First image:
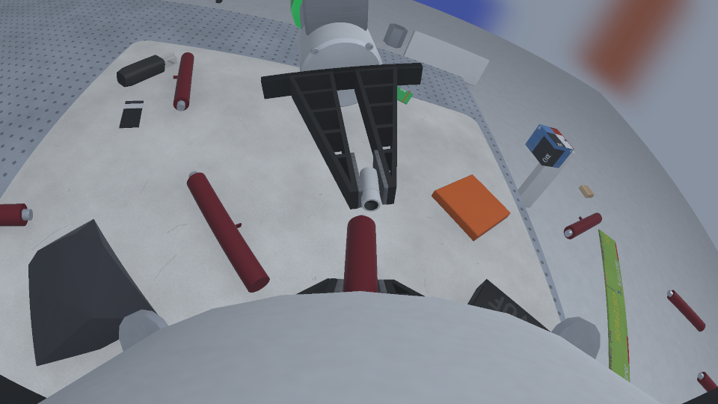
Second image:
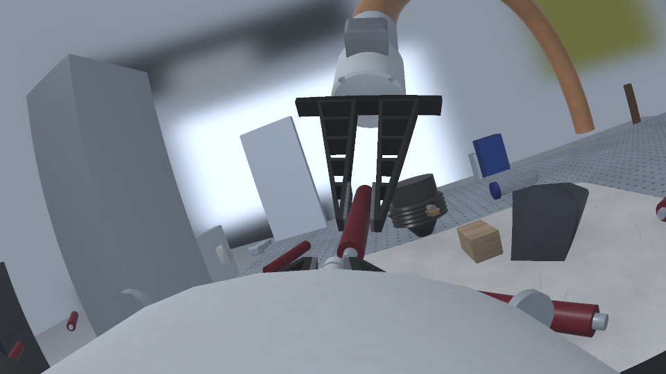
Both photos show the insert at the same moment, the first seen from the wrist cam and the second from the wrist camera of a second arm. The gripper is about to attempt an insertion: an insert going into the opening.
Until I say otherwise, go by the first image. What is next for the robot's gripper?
Swing the insert's back end 2° to the right and 11° away from the viewer, pivoting on its tip. Move the insert 4.8 mm to the right. Then guide it straight in.
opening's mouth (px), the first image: (371, 205)
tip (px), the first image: (361, 220)
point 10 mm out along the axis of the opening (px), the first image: (372, 221)
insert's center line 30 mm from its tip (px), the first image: (360, 268)
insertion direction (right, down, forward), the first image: [-0.03, -0.70, 0.71]
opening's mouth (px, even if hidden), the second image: (335, 266)
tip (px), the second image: (349, 259)
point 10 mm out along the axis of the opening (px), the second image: (338, 257)
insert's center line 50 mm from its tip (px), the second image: (360, 212)
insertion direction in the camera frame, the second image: [-0.13, 0.15, -0.98]
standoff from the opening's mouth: 8.6 mm
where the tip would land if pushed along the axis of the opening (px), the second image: (347, 267)
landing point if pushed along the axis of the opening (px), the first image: (360, 206)
